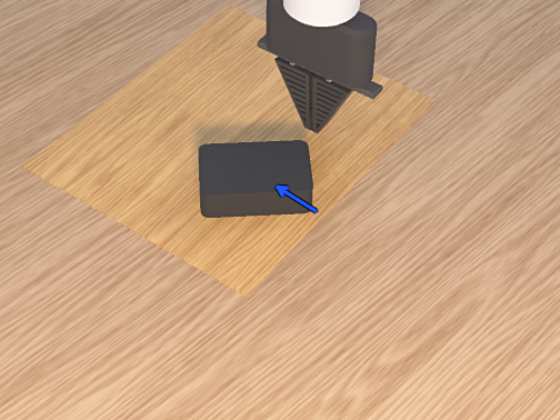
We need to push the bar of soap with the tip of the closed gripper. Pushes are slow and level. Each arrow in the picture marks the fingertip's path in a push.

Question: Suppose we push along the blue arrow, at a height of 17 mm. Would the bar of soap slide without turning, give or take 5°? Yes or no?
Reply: No
